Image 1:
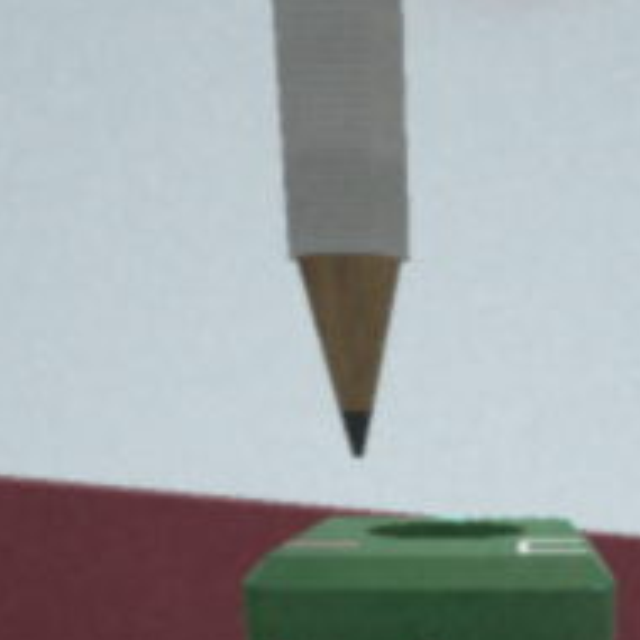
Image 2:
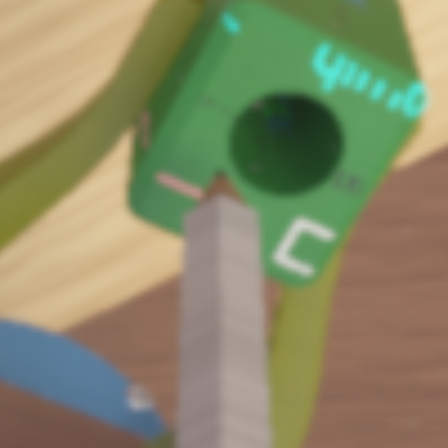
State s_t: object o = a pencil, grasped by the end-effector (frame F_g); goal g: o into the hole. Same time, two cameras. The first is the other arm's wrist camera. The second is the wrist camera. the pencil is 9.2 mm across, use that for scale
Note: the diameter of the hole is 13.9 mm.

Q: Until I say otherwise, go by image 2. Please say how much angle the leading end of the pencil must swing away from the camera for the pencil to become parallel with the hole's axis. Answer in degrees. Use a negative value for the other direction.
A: 0

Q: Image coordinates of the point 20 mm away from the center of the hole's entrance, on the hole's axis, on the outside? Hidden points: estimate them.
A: (294, 227)

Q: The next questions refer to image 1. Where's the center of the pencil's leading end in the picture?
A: (358, 457)

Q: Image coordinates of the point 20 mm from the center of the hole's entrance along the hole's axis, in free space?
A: (441, 272)

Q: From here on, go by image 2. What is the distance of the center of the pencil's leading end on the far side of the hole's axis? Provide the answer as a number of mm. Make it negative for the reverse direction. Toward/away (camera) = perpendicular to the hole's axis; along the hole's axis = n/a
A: 0

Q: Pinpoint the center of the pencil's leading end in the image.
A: (220, 172)

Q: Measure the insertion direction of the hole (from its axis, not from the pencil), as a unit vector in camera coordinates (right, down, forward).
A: [-0.03, -0.53, 0.85]

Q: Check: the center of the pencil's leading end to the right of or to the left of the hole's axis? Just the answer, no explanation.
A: left

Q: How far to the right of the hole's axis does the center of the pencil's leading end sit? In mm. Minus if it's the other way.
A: -8

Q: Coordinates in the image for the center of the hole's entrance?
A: (286, 145)

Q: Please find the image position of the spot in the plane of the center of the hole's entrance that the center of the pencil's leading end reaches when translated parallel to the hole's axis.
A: (220, 148)

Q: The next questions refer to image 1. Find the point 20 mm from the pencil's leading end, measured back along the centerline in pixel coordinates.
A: (345, 173)

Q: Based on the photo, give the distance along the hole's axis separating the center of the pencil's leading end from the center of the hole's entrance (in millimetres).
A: 6

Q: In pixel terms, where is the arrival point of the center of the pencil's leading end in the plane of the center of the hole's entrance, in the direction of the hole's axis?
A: (361, 535)

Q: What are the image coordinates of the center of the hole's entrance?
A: (446, 529)

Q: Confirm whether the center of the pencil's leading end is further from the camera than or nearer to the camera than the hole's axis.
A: nearer

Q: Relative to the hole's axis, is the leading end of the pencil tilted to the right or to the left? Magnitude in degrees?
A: 0°
